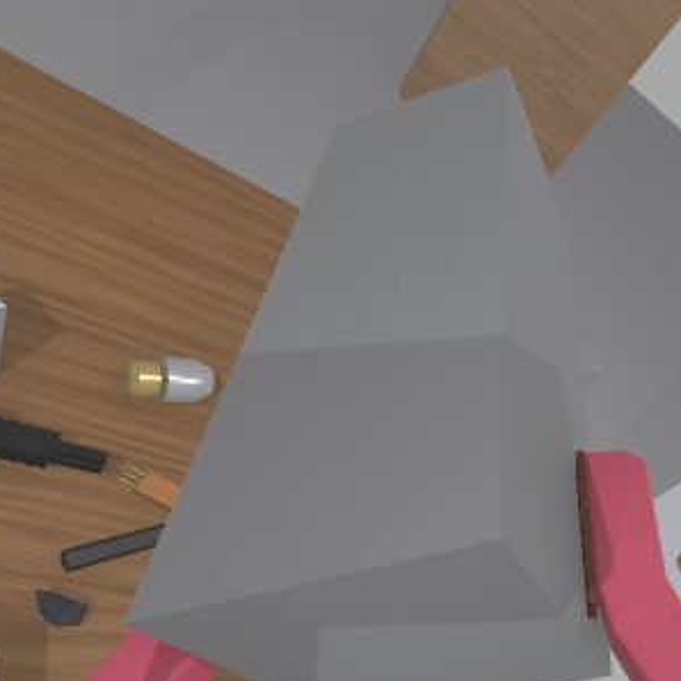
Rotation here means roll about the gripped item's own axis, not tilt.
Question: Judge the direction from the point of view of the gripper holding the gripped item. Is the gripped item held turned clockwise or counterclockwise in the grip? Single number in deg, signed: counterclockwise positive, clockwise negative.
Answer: 16.6
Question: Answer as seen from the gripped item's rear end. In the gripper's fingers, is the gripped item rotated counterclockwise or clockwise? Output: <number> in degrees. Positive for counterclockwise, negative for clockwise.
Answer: 16.6
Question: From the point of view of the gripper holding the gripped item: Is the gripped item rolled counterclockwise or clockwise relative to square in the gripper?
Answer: Counterclockwise
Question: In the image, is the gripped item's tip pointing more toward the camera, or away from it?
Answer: Away
